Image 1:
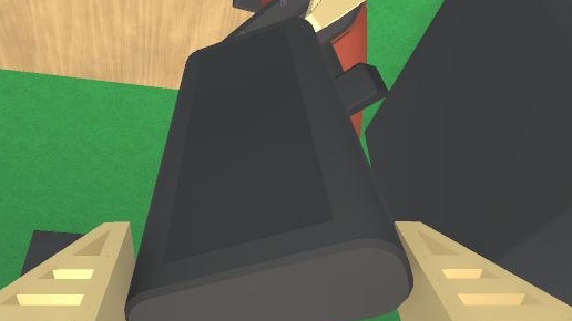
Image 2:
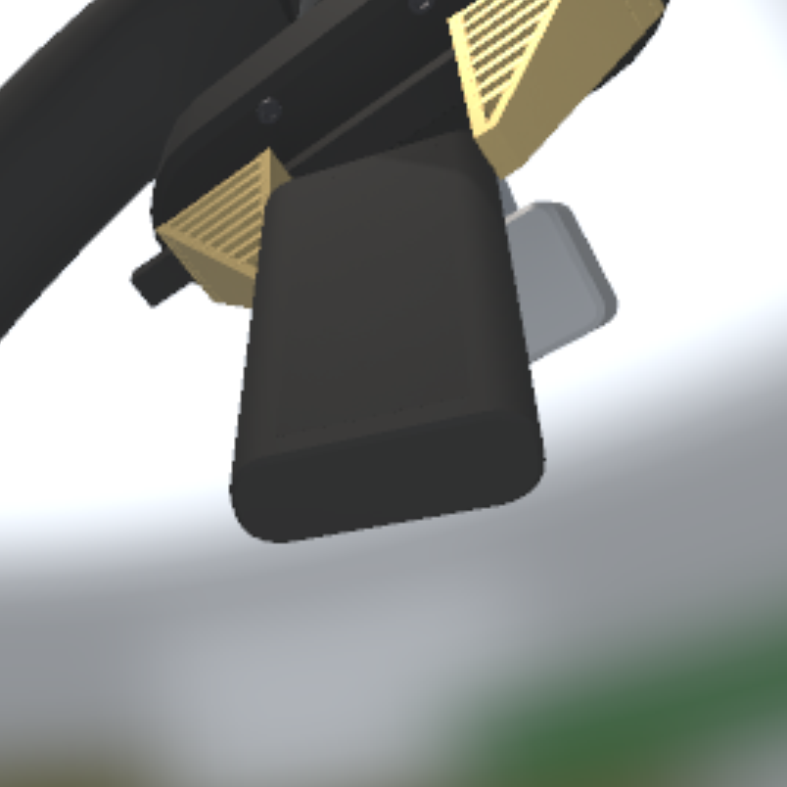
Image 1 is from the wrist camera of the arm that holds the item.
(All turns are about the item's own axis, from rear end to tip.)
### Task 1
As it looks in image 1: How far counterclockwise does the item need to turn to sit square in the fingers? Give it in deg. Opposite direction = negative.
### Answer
-20
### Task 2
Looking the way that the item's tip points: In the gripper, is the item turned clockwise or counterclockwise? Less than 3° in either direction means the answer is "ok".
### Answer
Counterclockwise
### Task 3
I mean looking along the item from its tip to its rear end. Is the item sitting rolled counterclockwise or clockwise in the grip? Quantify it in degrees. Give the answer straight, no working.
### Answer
20° clockwise
